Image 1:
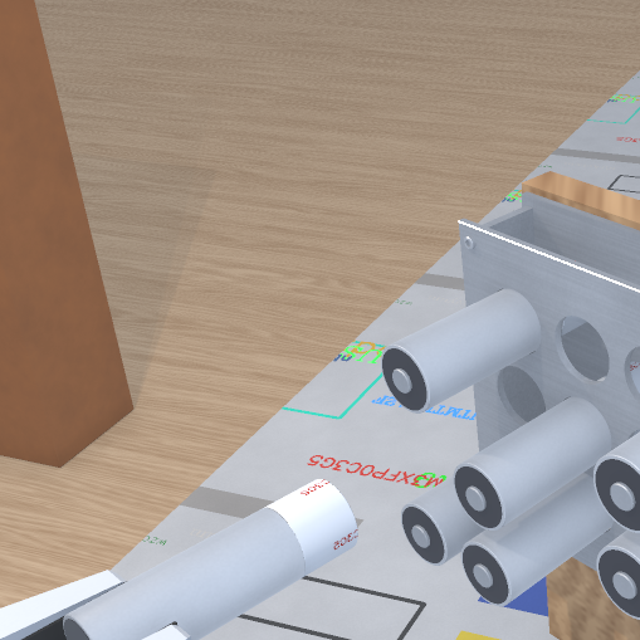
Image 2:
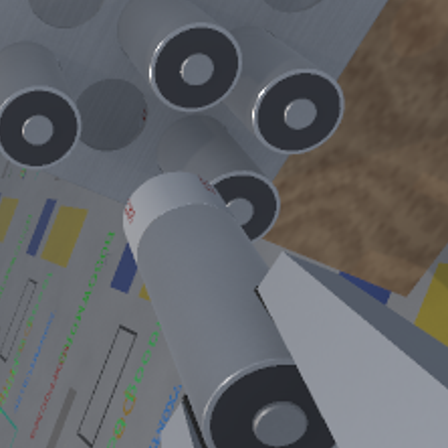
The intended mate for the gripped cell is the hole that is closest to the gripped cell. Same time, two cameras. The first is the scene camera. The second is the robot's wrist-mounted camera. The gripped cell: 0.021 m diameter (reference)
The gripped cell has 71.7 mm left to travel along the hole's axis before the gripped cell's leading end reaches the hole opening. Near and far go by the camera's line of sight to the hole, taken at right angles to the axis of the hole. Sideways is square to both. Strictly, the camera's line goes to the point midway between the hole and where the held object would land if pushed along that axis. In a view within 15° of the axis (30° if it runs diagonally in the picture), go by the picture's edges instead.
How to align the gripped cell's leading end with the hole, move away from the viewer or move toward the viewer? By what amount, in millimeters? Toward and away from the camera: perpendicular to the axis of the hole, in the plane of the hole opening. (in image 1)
0.2 mm away
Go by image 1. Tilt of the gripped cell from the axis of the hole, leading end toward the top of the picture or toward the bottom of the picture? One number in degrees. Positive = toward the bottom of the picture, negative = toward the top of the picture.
1
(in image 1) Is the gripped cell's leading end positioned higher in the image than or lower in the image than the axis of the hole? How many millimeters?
1.7 mm lower
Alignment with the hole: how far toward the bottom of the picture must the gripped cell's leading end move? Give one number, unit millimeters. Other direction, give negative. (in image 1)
-1.7
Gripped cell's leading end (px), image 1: x=334, y=513
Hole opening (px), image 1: x=521, y=397
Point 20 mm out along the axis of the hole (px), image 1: x=473, y=425
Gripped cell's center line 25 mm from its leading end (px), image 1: x=254, y=558
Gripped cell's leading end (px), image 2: x=172, y=216
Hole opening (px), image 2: x=109, y=115
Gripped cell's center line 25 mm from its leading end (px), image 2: x=201, y=272
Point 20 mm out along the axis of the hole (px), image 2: x=122, y=138
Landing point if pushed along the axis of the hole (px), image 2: x=115, y=113
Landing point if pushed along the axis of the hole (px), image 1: x=524, y=402
